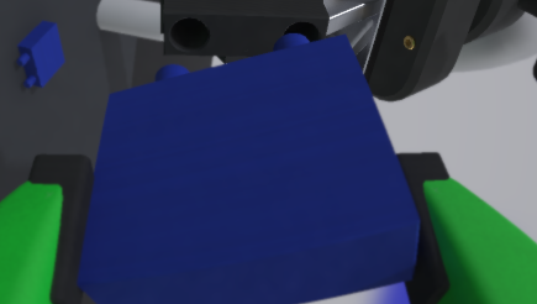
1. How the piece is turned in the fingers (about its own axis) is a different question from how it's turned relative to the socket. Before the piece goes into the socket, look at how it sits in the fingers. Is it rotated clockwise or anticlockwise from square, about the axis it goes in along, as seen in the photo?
It's rotated anticlockwise from square.
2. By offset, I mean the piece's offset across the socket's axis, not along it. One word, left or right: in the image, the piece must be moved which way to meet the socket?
right
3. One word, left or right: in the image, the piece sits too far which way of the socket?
left
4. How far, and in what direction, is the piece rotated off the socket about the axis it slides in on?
19.1 degrees counterclockwise
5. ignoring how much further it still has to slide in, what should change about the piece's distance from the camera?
make it farther
